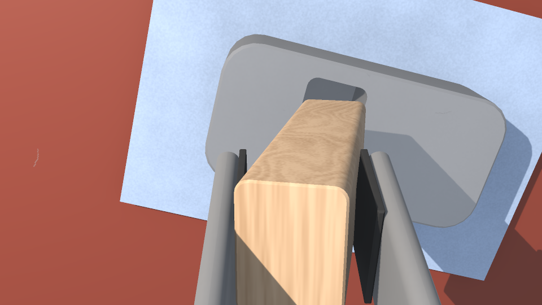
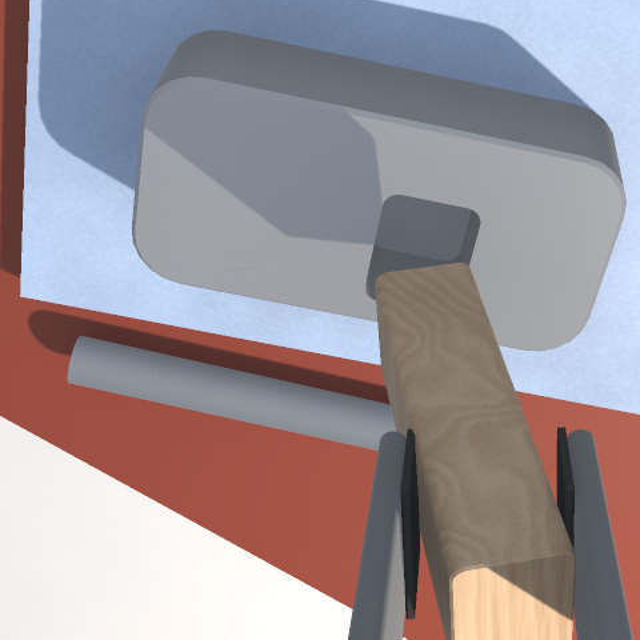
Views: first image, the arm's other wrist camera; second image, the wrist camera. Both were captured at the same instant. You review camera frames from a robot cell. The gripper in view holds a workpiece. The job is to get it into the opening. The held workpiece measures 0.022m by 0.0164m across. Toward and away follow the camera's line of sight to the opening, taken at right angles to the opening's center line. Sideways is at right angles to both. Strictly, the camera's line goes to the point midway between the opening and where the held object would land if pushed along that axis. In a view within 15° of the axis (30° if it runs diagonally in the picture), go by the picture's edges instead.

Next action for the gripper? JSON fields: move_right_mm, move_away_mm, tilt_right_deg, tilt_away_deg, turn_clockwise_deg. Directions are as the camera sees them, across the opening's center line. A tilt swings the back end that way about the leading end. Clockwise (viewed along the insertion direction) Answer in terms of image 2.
{"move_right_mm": -1.4, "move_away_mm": 0.0, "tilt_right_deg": -13, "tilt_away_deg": -2, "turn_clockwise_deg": 14}

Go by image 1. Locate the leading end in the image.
(332, 141)

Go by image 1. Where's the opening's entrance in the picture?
(328, 120)

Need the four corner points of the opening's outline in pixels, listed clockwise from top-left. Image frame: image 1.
(309, 75), (369, 90), (346, 163), (289, 150)

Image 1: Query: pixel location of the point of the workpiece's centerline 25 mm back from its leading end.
(321, 170)

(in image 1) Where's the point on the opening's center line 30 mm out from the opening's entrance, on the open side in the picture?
(342, 155)

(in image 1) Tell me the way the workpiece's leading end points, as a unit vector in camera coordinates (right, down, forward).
[0.21, -0.27, 0.94]

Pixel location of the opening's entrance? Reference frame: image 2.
(421, 255)

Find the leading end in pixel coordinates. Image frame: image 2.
(424, 318)

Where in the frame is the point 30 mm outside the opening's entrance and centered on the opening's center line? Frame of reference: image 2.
(414, 351)

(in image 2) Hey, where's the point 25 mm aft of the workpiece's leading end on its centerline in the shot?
(453, 414)

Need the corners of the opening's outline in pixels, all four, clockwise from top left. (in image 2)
(385, 191), (484, 211), (455, 316), (362, 298)

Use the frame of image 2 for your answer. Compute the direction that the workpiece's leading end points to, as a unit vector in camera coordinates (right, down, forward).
[-0.18, -0.58, 0.80]

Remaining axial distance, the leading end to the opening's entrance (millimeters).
20 mm

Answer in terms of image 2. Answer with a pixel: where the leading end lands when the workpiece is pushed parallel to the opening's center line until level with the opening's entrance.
(429, 256)

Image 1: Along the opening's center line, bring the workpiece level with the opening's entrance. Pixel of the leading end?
(324, 120)

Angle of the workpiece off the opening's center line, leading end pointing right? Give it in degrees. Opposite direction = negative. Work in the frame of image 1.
10

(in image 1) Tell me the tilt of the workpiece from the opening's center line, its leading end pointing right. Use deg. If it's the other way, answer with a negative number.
10
